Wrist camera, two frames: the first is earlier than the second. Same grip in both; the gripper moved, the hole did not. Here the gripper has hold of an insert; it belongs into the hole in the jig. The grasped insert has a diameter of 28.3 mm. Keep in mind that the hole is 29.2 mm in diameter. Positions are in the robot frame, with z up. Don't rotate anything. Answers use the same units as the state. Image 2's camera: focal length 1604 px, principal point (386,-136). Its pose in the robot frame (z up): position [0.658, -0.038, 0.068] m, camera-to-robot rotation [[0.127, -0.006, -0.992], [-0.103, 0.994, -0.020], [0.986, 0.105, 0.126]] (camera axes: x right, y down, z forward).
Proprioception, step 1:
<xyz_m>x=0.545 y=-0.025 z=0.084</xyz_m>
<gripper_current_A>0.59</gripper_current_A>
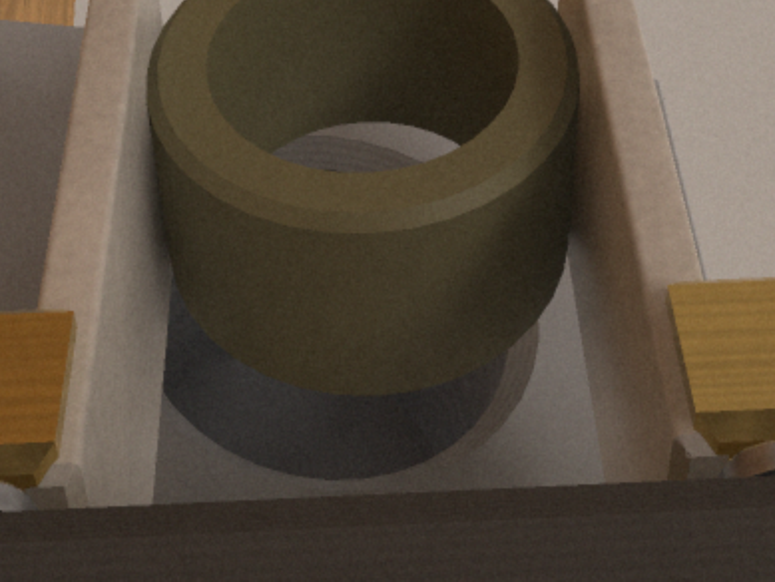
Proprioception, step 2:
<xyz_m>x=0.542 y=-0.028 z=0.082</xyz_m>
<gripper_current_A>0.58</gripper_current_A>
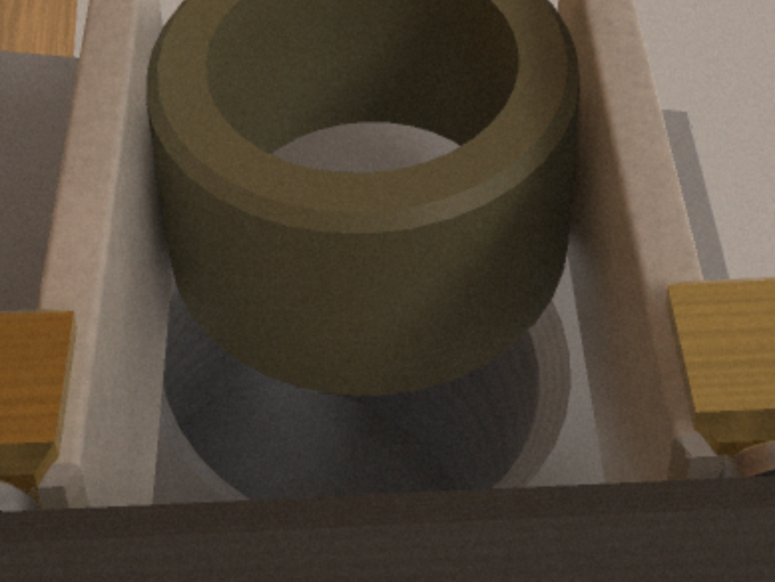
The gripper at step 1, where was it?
x=0.545 y=-0.025 z=0.084
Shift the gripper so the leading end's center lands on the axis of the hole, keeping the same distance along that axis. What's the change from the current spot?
x=0.000 y=0.000 z=0.001
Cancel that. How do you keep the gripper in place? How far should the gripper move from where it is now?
x=0.000 y=0.000 z=0.000
